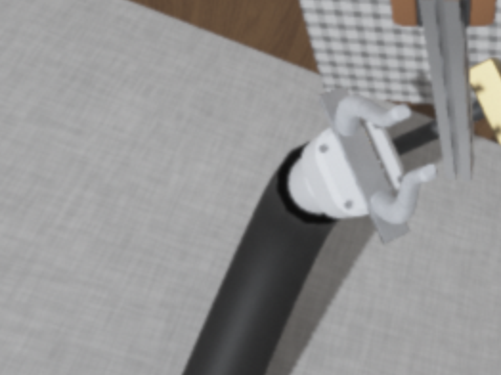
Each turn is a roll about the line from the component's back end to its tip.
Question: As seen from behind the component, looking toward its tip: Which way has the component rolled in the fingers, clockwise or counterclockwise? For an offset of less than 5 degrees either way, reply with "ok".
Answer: Clockwise
